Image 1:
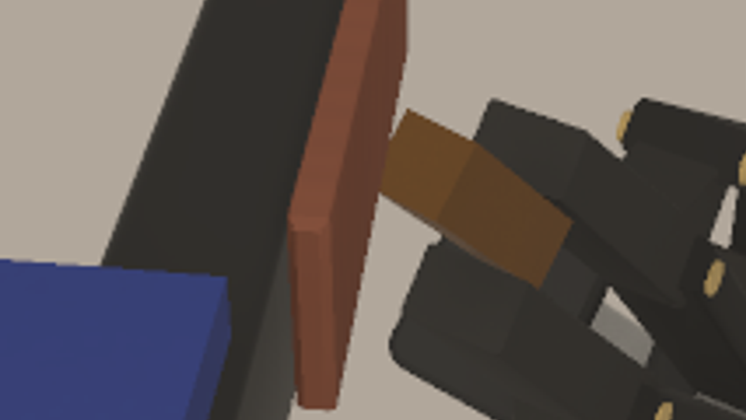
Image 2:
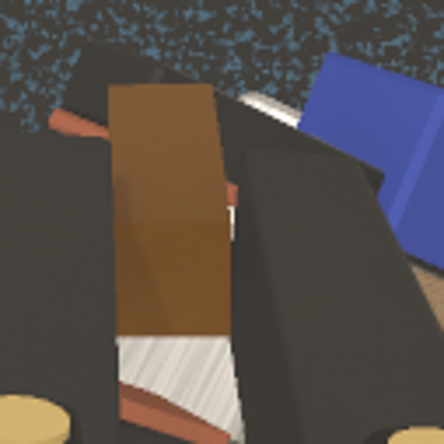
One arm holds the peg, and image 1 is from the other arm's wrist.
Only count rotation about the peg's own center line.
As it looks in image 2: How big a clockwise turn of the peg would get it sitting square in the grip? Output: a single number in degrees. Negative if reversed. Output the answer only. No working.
5.7
